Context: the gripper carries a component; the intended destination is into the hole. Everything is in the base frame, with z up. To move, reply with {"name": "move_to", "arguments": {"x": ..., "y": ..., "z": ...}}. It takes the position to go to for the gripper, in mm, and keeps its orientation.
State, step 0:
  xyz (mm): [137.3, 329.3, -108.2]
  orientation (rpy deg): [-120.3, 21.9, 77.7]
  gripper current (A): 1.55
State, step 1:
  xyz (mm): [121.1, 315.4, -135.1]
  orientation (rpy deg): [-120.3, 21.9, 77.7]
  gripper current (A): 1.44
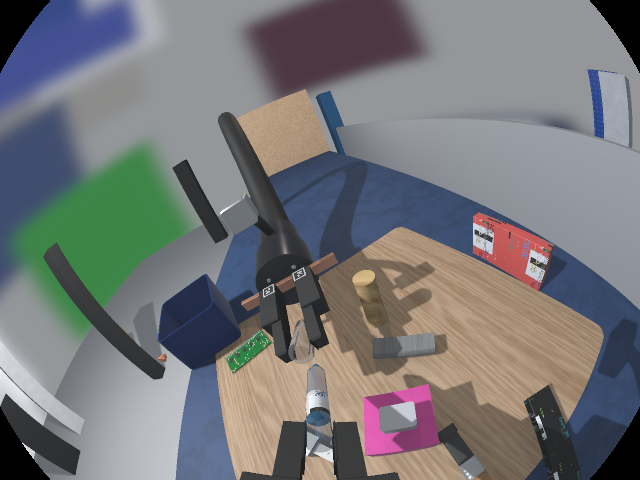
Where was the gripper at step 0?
[137.3, 329.3, -108.2]

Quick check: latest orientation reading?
[-120.3, 21.9, 77.7]
